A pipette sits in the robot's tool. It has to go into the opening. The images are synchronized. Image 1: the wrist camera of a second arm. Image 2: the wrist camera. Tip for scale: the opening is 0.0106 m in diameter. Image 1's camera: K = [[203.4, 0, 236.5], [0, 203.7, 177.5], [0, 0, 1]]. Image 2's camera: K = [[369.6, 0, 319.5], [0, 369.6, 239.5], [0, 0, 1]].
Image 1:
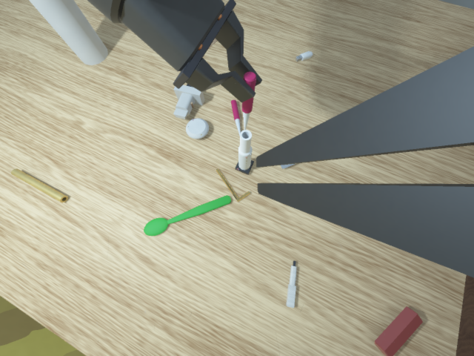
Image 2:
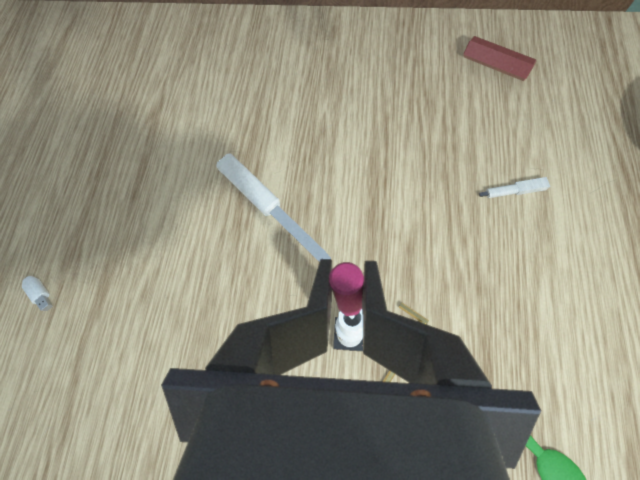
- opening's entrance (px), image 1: (245, 135)
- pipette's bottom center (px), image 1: (245, 129)
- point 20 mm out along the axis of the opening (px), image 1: (246, 126)
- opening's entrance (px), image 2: (352, 317)
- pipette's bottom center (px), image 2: (352, 316)
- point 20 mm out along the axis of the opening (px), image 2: (353, 312)
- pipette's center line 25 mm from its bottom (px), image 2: (350, 308)

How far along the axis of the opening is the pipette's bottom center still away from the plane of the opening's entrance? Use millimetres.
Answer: Hard to tell from this far: probably 1 to 30 mm. A closer look would help.
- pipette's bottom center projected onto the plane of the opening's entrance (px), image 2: (351, 319)
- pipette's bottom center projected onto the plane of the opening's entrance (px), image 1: (244, 134)

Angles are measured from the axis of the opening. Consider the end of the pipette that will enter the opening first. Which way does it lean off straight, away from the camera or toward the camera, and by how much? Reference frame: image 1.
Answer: Toward the camera, 2°

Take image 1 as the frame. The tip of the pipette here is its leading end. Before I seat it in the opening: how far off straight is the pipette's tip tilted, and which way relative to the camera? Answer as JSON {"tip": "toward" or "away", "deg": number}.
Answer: {"tip": "toward", "deg": 2}

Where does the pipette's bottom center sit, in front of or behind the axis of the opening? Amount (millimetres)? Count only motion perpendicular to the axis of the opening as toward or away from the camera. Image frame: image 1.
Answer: 0.8 mm behind

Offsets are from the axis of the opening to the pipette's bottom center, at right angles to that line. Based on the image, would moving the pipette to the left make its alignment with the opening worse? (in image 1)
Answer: Yes

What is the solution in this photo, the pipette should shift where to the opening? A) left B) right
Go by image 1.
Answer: B

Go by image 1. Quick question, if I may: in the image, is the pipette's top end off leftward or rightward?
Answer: It is off 2° rightward.

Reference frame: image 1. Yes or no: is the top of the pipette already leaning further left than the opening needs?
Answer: no

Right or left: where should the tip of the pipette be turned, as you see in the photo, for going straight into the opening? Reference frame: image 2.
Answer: left

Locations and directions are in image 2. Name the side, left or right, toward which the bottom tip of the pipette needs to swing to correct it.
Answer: left

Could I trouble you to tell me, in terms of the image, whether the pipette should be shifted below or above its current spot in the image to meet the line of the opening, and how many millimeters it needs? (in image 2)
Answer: Above, 1.4 mm

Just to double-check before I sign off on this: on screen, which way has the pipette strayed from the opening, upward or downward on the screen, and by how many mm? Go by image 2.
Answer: Downward, 1.4 mm
